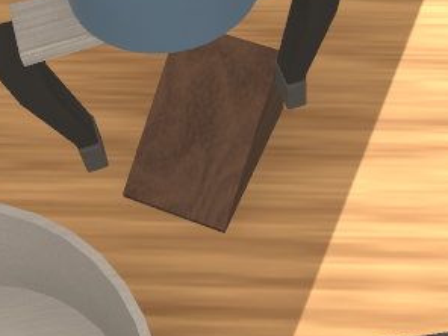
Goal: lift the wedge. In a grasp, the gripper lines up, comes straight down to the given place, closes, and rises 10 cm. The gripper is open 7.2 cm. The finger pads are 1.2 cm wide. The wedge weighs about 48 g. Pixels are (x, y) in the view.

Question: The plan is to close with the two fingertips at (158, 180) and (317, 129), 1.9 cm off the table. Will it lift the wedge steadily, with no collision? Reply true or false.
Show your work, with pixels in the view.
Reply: Way in: clear.
The fingers overlap it by 0.7 cm from their tips.
They meet a corner or a slope.
That's too steep for friction to hold.
Answer: false
